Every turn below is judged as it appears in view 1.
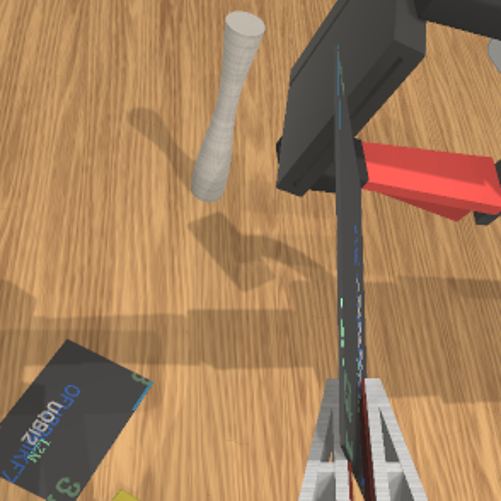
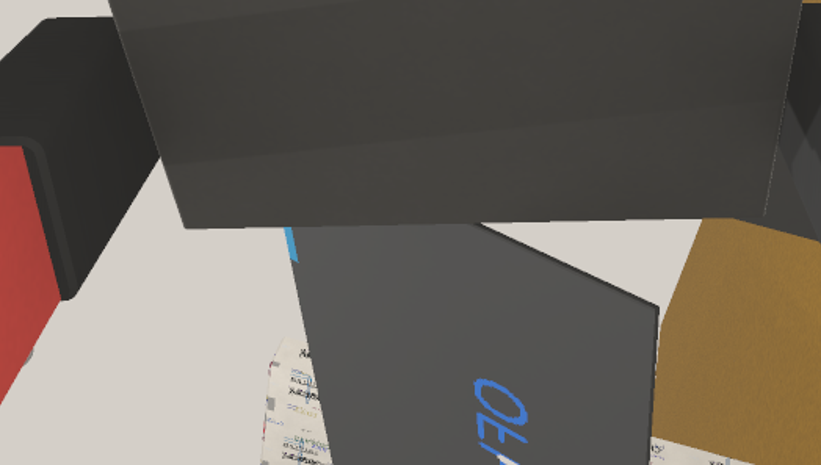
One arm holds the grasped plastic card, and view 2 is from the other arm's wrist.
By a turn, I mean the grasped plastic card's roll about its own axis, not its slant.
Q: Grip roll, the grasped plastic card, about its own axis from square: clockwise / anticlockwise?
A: anticlockwise
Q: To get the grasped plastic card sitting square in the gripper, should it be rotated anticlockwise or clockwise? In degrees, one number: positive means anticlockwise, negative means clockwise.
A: -9
